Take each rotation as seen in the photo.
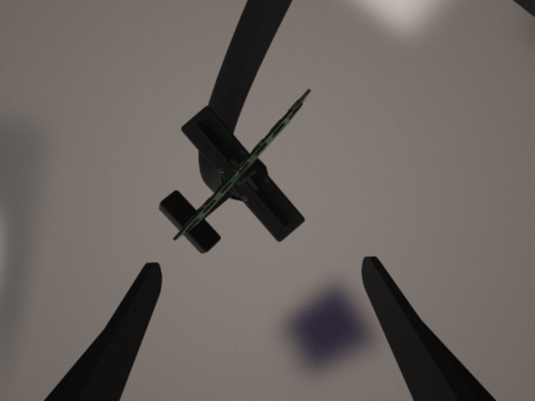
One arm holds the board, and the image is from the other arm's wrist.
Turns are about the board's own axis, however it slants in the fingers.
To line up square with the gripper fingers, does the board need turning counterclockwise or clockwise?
Clockwise

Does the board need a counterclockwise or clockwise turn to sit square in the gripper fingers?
Clockwise
